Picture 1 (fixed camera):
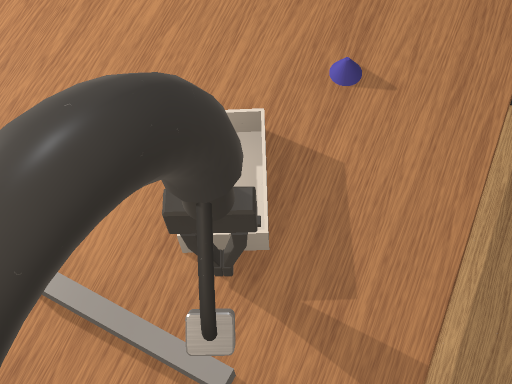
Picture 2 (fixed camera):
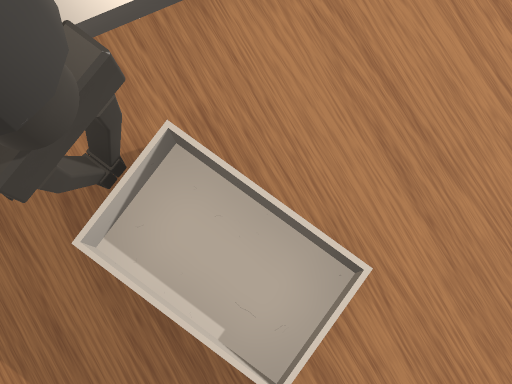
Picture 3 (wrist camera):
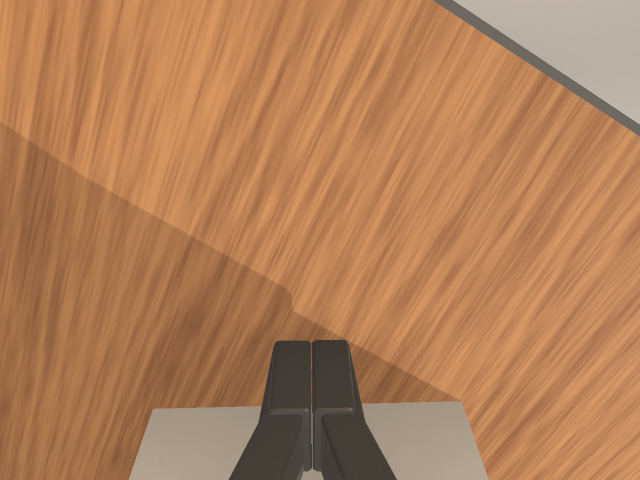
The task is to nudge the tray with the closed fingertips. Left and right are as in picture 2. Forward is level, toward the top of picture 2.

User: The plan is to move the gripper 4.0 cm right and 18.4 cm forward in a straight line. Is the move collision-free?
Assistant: No.
